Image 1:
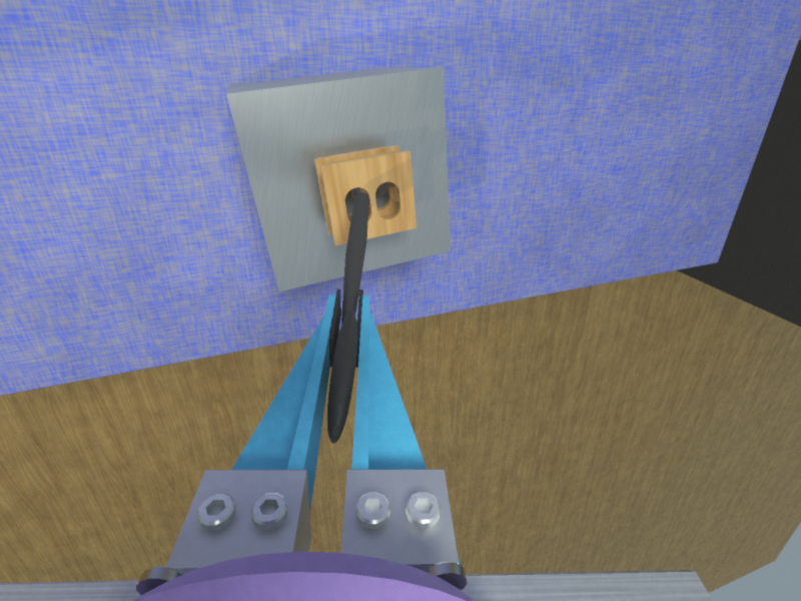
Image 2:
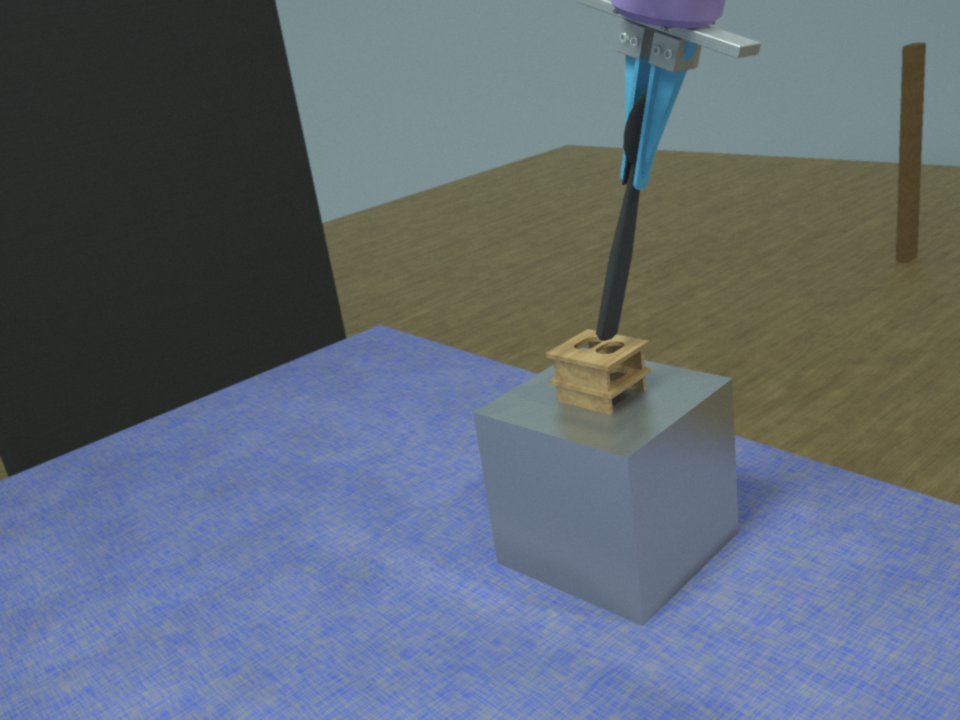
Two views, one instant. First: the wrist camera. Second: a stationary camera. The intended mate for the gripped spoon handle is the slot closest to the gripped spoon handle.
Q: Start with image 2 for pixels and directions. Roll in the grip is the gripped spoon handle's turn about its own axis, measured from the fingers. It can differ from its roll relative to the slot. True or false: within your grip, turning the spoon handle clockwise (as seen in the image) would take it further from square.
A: True
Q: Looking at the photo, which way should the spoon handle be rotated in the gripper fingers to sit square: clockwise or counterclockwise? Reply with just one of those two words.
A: counterclockwise
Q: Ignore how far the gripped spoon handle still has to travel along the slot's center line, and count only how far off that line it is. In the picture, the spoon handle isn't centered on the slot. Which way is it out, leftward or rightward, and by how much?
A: Leftward, 2.2 mm
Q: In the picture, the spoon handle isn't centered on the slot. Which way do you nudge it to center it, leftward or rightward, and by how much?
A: Rightward, 2.2 mm
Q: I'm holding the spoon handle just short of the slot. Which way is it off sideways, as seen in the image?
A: Left.
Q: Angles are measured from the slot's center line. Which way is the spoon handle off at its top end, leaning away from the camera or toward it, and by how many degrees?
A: Toward the camera, 10°
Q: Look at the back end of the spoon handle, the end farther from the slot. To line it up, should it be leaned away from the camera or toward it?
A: Away
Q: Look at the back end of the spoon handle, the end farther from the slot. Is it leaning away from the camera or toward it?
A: Toward it
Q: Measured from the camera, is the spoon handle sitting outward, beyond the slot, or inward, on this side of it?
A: Inward
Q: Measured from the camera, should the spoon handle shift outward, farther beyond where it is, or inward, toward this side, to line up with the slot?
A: Outward
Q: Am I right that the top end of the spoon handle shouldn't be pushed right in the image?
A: Yes
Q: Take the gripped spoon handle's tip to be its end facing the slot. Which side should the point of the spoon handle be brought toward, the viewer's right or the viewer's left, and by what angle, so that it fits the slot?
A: The viewer's right, 13°
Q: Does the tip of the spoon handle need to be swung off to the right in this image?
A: Yes.
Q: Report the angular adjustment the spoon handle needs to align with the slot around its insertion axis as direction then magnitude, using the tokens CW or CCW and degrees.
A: CCW 18
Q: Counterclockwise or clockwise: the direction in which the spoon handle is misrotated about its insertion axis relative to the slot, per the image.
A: clockwise
